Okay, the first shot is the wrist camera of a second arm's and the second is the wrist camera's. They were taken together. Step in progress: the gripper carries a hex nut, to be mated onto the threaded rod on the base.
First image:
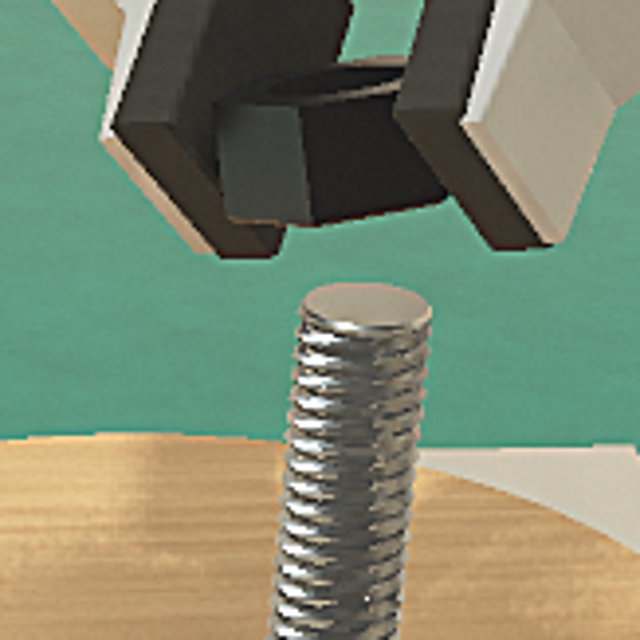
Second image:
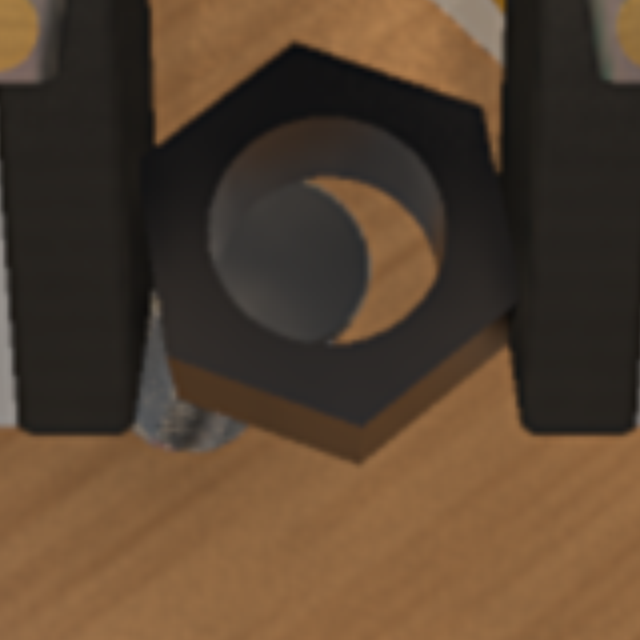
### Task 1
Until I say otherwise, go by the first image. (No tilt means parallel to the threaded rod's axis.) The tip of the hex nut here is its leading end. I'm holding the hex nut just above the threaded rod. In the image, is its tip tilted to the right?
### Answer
Yes
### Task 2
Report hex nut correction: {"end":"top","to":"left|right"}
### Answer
{"end":"top","to":"right"}
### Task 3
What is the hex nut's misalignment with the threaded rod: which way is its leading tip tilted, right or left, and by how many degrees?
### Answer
Right, 12 degrees
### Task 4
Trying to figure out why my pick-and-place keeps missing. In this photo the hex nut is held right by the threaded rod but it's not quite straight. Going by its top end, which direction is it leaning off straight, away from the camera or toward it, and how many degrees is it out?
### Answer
Away from the camera, 7°
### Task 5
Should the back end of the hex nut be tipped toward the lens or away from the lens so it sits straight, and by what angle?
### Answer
Toward the lens, 7°
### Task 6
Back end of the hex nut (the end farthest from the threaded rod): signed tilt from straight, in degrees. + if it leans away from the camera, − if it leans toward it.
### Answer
7°
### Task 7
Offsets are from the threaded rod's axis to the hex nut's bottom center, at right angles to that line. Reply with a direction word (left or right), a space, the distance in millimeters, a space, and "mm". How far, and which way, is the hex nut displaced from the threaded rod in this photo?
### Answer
left 1.9 mm
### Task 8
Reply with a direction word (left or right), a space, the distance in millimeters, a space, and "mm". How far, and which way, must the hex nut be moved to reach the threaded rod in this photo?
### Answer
right 1.9 mm
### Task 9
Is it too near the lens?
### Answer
Yes
